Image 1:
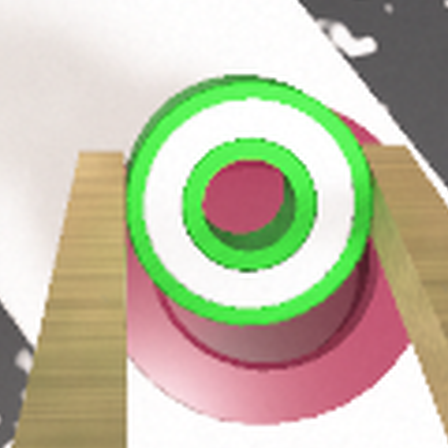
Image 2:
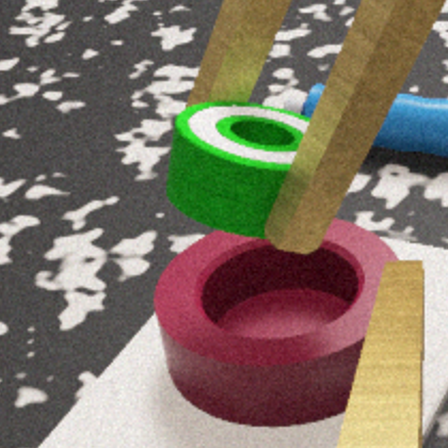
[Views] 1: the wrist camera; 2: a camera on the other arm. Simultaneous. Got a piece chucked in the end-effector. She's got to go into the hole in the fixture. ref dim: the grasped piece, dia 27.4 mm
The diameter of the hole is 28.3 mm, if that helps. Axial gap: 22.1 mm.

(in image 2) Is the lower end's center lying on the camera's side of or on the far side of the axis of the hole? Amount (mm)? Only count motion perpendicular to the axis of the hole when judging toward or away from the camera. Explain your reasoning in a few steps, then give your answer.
Lower end at (250,200), hole at (279,283)
Gap along the axis ≈ 22.1 mm
Pushed straight in, it lands at (266,306)
Its miss has a component of 21.0 px towards the camera
Scale that way ≈ 3.41 px/mm
Offset = 21.0 / 3.41 = 6.2 mm
=> 6.2 mm to the camera's side
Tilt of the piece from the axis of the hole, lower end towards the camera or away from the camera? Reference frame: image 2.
Towards
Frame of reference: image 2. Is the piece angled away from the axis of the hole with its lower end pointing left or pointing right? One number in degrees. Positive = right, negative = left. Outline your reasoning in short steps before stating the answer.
Lower end at (250,200)
10 mm back along its center line: (260,144)
If it were straight, that would be at (243,147)
The difference has a component of 18.1 px right
At about 6.34 px/mm, that's 18.1 / 6.34 = 2.9 mm
Its top leans asin(2.9 / 10) = 17° that way, so its lower end points left
=> -17
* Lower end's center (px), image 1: (240,189)
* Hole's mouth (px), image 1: (264,255)
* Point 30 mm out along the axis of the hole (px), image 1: (287,220)
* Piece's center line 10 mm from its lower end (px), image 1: (247,202)
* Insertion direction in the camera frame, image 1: [0.03, 0.17, 0.99]
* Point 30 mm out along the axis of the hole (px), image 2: (259,137)
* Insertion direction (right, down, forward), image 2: [0.04, 0.79, 0.62]
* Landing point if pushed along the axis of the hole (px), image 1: (228,219)
